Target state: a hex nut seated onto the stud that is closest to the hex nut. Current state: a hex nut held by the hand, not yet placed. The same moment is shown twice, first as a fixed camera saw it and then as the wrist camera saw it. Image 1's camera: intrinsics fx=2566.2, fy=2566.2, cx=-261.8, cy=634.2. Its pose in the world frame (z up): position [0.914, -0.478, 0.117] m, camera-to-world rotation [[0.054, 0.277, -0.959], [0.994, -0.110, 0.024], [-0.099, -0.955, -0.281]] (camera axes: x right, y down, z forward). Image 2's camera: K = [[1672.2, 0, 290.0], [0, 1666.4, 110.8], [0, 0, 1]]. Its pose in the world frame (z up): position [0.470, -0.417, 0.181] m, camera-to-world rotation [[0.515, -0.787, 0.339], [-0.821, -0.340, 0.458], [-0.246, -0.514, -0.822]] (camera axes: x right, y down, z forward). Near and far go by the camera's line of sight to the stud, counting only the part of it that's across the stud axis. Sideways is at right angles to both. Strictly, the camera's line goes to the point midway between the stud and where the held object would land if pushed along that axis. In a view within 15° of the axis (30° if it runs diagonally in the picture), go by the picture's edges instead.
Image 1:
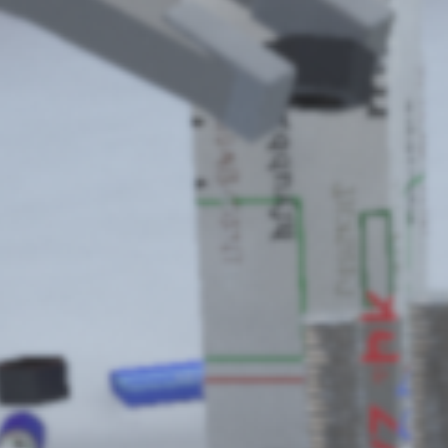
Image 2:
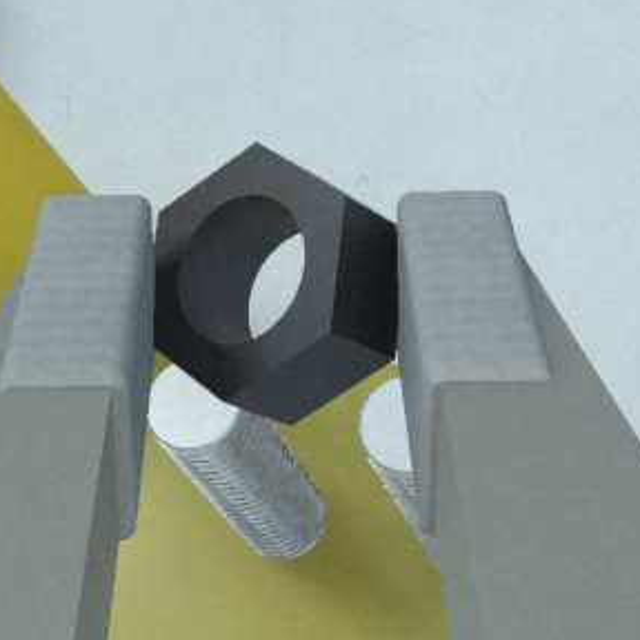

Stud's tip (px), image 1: (331, 313)
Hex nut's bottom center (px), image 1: (312, 100)
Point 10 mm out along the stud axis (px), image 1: (329, 252)
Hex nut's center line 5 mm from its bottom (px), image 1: (316, 70)
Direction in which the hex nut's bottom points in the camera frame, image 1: [-0.12, 0.99, -0.01]
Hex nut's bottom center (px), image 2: (308, 299)
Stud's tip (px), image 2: (409, 422)
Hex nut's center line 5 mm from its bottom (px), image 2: (269, 281)
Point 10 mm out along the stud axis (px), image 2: (387, 380)
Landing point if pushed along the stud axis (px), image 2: (398, 460)
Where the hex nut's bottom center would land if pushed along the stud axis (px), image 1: (320, 311)
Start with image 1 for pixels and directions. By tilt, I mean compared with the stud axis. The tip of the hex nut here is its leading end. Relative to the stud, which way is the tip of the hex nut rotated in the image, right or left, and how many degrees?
Left, 9 degrees
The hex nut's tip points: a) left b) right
a
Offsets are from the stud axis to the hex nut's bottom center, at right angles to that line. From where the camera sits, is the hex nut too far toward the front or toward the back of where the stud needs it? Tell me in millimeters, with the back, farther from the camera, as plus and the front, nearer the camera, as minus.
+3.2 mm
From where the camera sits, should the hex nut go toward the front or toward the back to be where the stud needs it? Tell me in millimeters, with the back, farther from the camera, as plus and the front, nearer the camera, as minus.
-3.2 mm
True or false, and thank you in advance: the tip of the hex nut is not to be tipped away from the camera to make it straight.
False
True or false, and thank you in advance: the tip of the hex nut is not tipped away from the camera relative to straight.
True
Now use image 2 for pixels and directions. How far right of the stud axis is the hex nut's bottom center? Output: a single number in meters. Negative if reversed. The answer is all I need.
-0.0025
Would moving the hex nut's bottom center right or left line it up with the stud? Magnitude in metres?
Right, 0.0025 m
